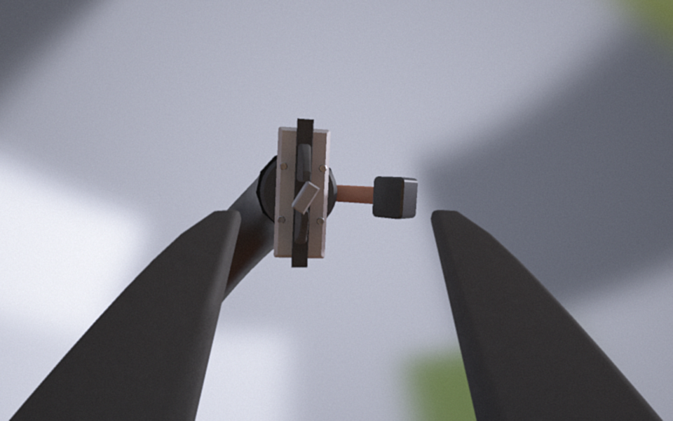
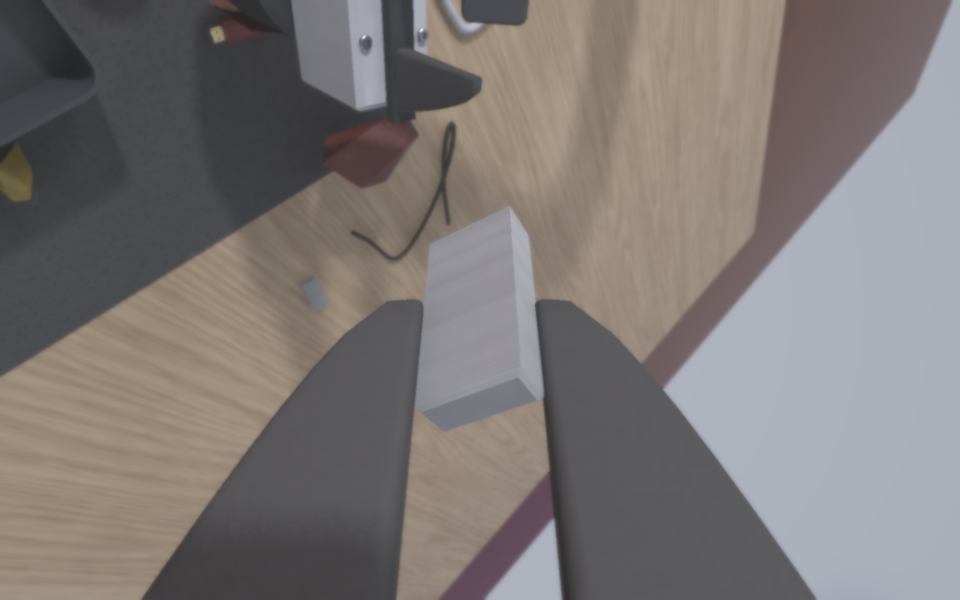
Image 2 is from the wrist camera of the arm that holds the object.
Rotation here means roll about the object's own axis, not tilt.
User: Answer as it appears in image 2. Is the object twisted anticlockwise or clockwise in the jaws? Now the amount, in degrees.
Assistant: 30° anticlockwise

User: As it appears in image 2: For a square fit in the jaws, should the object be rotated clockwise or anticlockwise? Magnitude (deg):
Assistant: 30° clockwise
